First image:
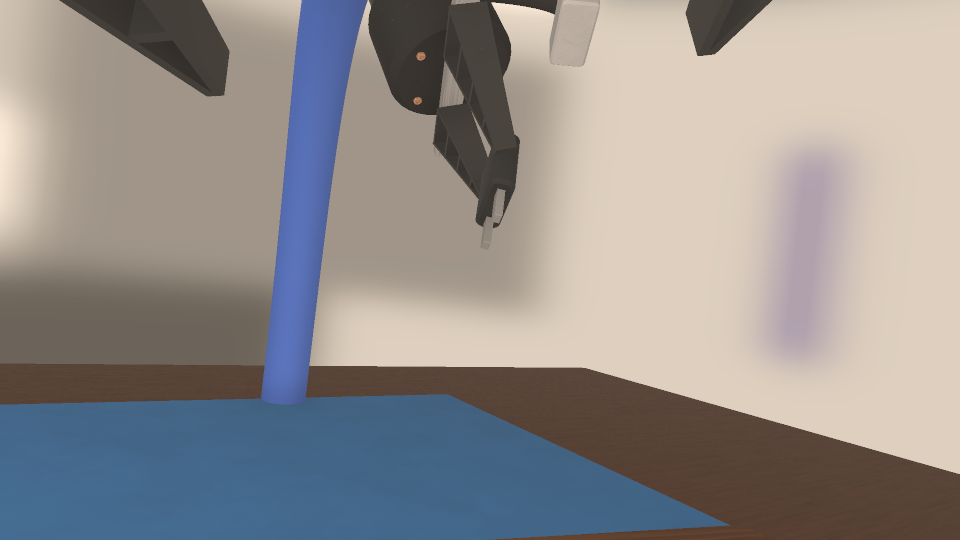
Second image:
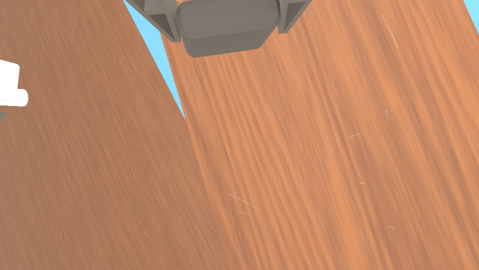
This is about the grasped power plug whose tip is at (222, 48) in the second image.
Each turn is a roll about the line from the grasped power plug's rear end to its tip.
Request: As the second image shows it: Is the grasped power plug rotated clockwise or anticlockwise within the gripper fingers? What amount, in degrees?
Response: 4° anticlockwise

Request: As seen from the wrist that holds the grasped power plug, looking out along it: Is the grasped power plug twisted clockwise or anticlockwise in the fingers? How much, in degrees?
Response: 4° anticlockwise

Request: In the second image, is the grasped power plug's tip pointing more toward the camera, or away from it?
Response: away

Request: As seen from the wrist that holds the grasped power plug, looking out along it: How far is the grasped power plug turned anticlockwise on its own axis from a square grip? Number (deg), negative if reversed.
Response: 4
